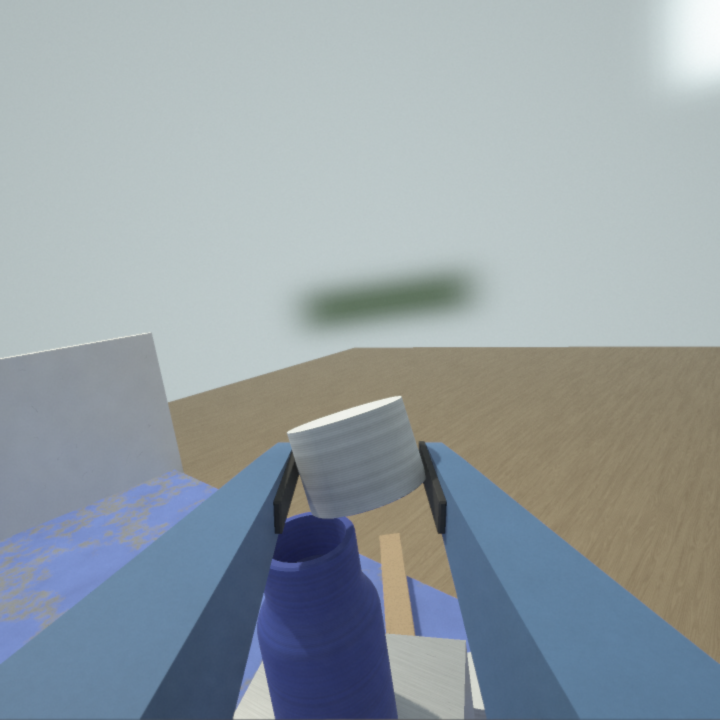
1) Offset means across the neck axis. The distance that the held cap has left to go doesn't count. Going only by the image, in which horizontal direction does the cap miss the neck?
Rightward
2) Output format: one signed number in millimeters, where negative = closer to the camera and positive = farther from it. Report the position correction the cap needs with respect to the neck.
8.4
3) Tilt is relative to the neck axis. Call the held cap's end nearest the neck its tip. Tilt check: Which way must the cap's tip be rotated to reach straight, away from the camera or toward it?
The tip must be rotated 13° away from the camera.
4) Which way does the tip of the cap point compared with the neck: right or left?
Right
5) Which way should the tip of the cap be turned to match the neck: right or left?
Left
